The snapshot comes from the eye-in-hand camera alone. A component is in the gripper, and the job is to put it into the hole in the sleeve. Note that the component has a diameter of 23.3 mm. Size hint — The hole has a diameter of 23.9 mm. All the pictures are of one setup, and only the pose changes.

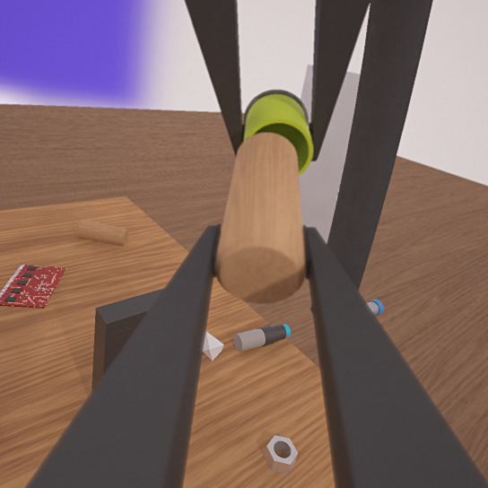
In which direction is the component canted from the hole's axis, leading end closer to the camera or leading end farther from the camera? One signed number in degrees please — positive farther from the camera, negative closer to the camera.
-3.2

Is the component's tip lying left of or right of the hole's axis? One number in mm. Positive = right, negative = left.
-4
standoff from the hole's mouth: 1 mm

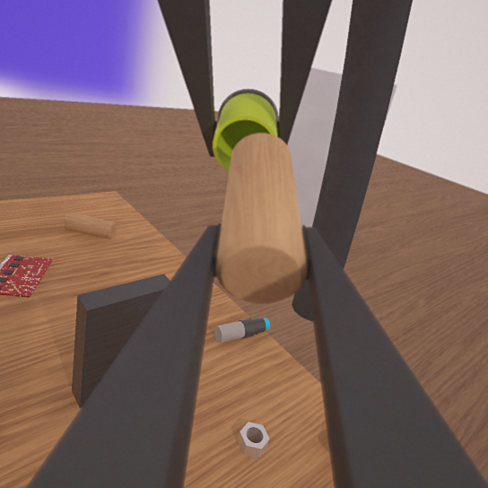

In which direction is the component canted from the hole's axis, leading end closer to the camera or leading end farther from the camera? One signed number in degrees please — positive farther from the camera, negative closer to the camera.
-3.0

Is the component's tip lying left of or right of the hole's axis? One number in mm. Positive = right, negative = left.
7
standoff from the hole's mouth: 11 mm

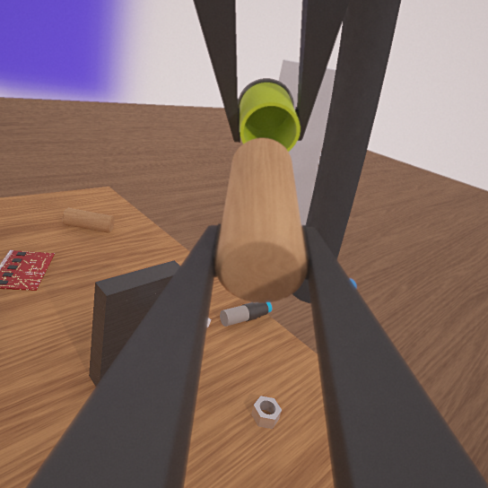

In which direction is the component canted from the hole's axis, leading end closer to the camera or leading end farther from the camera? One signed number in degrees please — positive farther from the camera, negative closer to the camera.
1.2

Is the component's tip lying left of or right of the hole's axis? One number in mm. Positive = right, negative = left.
-5
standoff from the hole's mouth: 29 mm

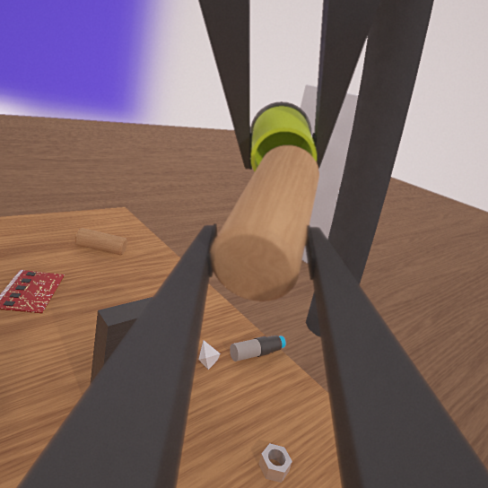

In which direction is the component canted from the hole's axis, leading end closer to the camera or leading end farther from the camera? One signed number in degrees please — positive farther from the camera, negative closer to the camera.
3.0

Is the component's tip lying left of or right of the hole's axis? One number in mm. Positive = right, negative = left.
2
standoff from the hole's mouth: 10 mm

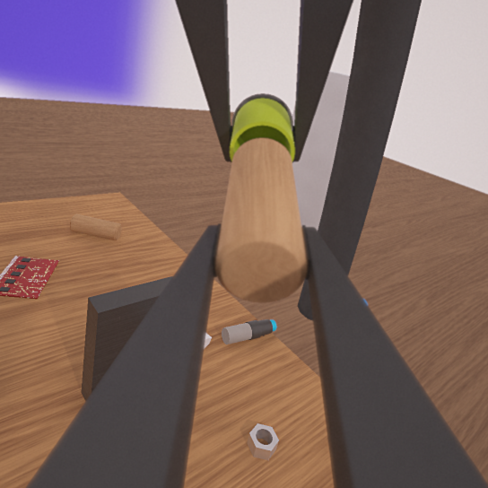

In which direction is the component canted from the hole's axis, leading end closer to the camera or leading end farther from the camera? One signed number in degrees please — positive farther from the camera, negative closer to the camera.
0.0

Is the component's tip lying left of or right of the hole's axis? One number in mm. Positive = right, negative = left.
0
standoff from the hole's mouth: 11 mm

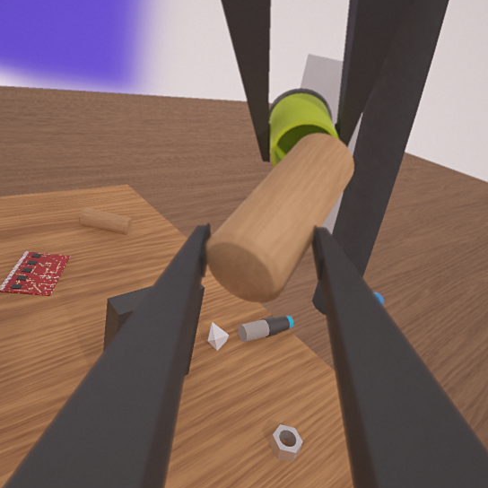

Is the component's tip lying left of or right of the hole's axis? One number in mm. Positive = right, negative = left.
6
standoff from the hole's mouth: 7 mm
